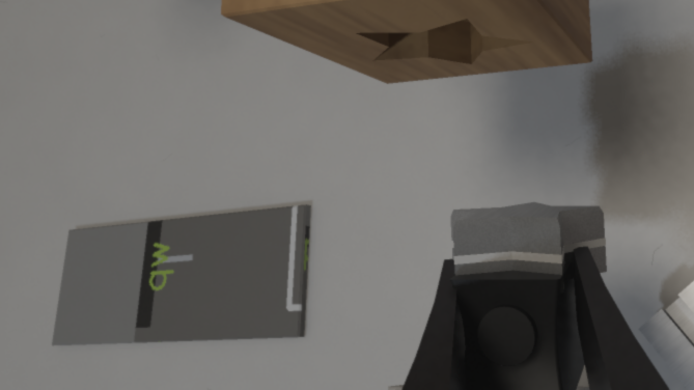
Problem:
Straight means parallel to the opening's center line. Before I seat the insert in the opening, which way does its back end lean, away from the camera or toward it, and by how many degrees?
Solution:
Away from the camera, by 8 degrees.
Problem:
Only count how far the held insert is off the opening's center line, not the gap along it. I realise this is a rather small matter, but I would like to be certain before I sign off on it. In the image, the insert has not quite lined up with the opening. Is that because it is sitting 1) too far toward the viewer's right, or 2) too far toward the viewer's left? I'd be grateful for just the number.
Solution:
1
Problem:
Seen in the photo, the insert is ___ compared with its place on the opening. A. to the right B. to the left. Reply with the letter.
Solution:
A
